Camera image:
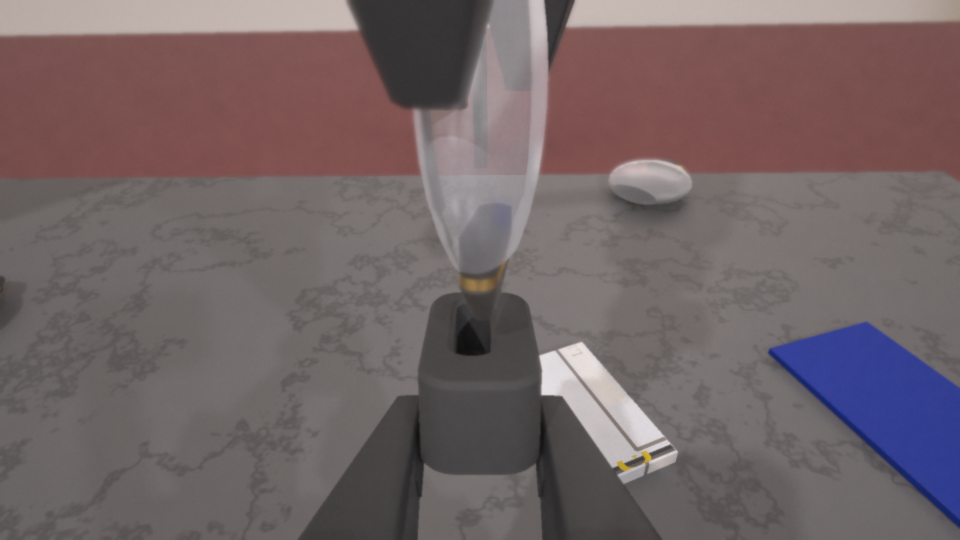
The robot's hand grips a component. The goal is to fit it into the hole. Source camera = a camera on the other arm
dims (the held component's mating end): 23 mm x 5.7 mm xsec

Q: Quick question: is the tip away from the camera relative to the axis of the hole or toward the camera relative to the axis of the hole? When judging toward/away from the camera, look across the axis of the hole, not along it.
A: Toward
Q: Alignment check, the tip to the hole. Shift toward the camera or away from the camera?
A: Away
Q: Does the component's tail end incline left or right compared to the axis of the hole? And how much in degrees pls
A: 0°
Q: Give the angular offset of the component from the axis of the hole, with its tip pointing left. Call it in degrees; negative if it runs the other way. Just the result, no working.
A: 0
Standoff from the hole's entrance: 6 mm
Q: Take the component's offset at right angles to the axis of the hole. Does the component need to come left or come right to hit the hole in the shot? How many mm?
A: Left, 3 mm
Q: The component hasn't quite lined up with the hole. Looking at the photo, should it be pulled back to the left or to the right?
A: It should be pulled back to the left.
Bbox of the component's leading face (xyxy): [473, 291, 500, 321]
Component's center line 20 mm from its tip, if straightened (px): (488, 187)
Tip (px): (487, 305)
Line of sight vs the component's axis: 65°
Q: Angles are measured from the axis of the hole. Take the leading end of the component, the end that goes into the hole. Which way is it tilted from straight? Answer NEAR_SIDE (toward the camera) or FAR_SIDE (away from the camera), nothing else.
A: FAR_SIDE
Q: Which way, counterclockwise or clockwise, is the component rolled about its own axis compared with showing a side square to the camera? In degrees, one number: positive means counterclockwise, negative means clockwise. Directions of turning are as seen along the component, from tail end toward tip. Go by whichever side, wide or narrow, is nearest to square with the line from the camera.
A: -9
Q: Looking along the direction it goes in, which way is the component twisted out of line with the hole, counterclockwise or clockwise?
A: It's twisted 9° clockwise out of line.
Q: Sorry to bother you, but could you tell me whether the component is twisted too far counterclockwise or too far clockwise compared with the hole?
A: Clockwise
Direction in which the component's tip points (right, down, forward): [0.01, 0.93, 0.36]
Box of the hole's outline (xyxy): [452, 298, 491, 353]
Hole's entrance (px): (472, 323)
